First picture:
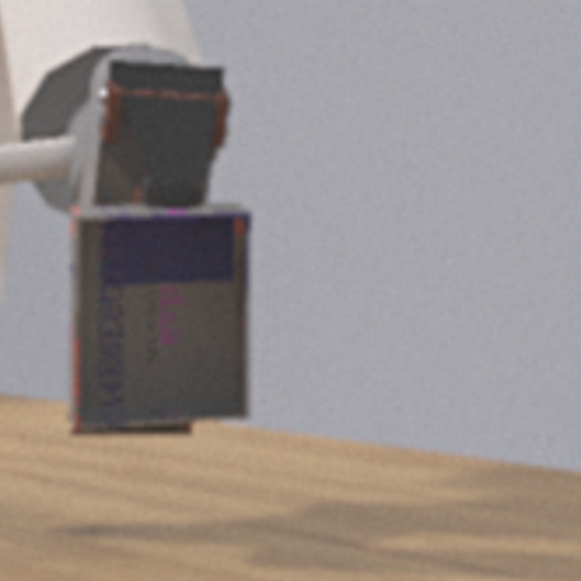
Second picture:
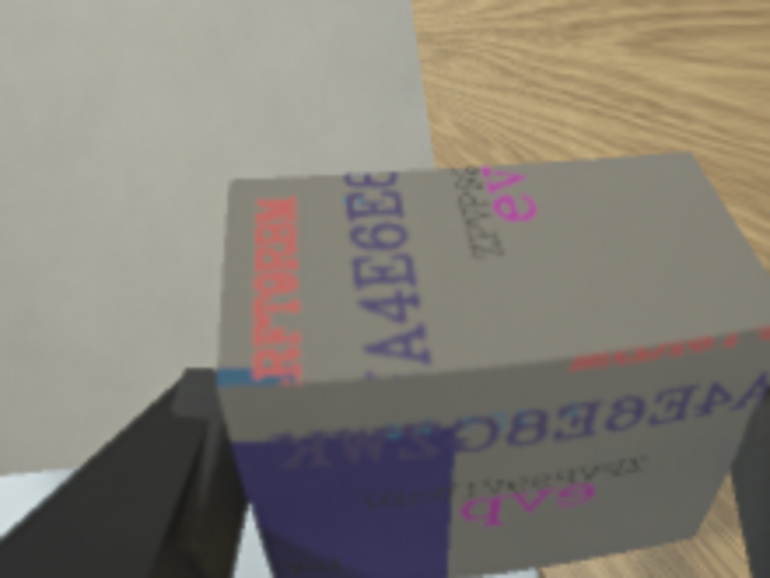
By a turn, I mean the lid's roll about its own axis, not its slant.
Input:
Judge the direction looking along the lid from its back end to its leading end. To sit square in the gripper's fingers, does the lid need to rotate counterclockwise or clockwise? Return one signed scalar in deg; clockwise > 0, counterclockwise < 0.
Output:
-4
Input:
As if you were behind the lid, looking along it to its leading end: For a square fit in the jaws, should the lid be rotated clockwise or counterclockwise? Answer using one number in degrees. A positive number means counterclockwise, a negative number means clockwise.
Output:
+4
